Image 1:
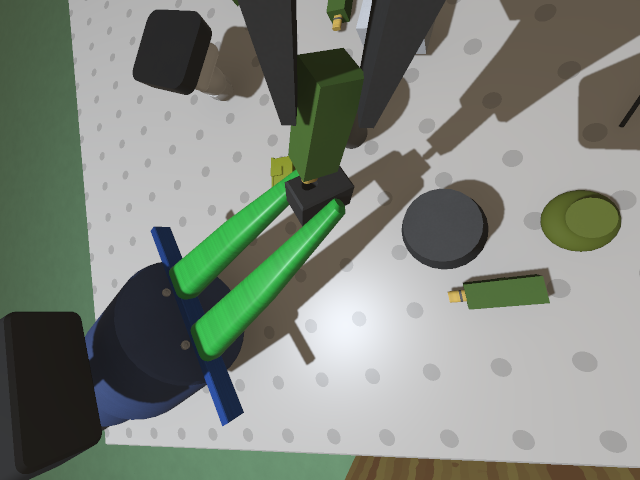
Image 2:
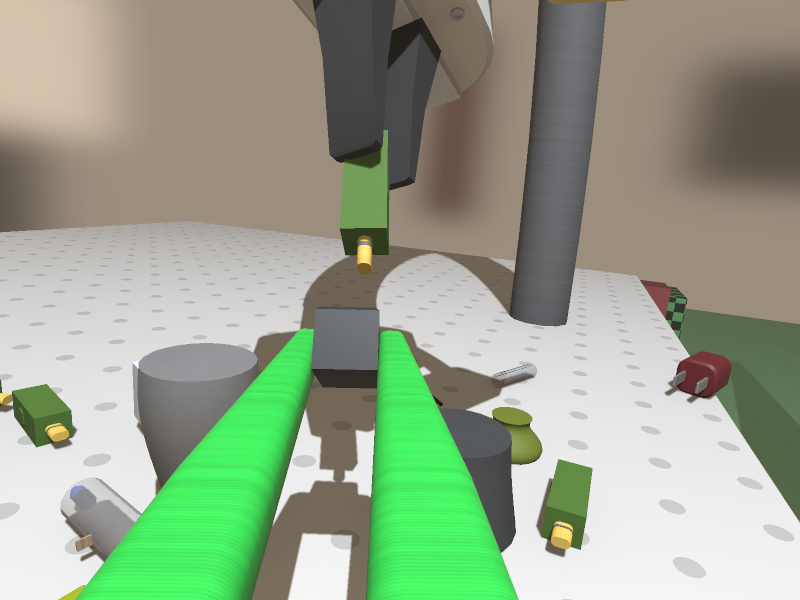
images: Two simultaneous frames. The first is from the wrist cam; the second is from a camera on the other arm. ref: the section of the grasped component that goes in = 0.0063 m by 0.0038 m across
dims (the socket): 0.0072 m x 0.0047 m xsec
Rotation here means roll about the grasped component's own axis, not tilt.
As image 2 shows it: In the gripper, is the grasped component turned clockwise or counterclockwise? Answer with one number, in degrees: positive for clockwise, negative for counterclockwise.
27

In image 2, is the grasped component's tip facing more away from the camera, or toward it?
toward

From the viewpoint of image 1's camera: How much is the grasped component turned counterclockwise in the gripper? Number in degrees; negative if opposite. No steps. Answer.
27

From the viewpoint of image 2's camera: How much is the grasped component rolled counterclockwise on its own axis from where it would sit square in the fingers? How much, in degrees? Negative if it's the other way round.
-27
